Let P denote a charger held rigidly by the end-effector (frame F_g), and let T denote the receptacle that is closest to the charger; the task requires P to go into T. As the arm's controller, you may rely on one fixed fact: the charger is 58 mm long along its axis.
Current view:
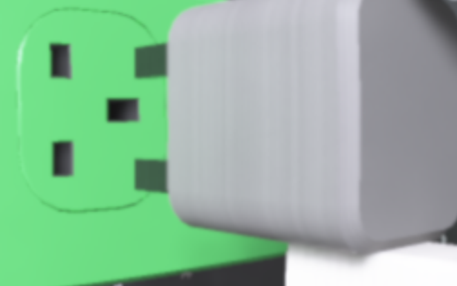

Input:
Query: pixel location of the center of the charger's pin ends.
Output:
(178, 119)
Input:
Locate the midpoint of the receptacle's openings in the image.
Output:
(97, 110)
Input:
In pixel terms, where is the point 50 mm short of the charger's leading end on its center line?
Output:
(374, 115)
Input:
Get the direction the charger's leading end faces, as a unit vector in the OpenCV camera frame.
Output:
[-0.47, 0.00, 0.88]
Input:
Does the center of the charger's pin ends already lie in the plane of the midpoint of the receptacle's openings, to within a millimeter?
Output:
no
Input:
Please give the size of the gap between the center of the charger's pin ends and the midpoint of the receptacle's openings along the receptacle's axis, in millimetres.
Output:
24.1 mm
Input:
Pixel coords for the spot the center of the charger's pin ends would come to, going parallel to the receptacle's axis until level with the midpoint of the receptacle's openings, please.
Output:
(110, 123)
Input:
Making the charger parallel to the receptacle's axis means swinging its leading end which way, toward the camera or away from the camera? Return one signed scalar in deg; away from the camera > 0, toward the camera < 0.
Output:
-2
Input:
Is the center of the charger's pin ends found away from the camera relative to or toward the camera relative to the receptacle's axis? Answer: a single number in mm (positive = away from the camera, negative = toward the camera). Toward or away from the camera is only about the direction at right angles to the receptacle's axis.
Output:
3.6
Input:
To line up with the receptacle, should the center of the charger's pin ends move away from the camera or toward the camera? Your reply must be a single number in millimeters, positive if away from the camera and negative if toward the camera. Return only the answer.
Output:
-3.6
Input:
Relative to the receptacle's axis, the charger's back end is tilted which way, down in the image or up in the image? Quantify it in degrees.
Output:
down, 1°
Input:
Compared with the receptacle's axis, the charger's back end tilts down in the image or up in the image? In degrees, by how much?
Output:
down, 1°
